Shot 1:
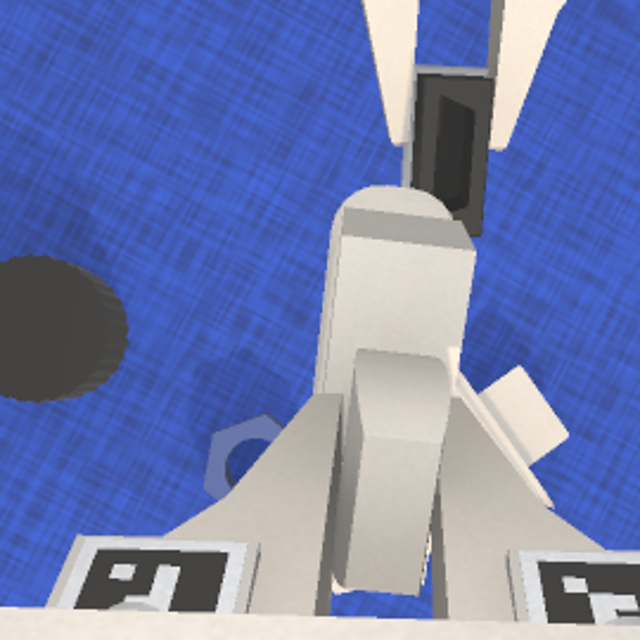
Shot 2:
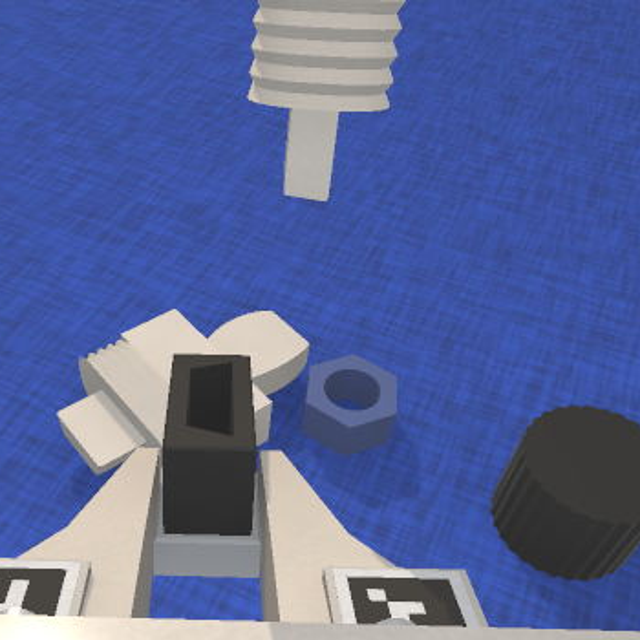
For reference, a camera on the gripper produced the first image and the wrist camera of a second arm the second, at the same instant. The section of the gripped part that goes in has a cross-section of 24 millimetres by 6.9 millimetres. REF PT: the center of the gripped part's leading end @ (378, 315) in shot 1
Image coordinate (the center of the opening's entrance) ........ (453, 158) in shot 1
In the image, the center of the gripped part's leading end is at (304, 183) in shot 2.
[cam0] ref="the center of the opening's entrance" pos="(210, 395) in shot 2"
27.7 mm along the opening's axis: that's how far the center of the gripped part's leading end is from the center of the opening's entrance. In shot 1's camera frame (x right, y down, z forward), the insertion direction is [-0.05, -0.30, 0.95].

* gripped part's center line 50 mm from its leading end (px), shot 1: (385, 422)
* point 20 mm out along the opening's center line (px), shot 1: (466, 171)
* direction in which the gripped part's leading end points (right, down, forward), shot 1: [-0.02, -0.32, 0.95]
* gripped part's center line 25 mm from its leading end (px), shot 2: (322, 16)
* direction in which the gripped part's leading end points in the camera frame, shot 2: [-0.04, 0.85, 0.52]
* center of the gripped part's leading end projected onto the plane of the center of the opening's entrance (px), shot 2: (291, 332)
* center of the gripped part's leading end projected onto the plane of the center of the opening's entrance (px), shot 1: (372, 279)

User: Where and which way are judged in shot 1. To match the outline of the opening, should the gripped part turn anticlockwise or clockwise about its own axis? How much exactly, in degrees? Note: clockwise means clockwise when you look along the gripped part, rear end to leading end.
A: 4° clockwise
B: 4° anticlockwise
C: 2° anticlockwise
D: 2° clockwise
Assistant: B

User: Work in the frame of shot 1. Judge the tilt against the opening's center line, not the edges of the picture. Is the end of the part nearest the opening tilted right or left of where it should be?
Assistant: right

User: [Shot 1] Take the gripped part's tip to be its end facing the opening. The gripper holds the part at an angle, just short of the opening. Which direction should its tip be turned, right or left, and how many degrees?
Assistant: Left, 2 degrees

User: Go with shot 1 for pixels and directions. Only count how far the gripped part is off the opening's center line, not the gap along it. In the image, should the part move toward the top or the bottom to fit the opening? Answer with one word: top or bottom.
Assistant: top

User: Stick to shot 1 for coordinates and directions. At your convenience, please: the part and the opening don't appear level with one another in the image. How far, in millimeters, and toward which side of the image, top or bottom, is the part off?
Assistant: Toward the bottom, 24 mm

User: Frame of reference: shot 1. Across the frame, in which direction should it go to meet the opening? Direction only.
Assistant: right

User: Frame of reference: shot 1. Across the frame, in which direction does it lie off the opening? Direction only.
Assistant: left

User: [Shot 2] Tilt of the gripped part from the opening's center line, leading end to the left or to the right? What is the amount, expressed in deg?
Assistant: left, 1°
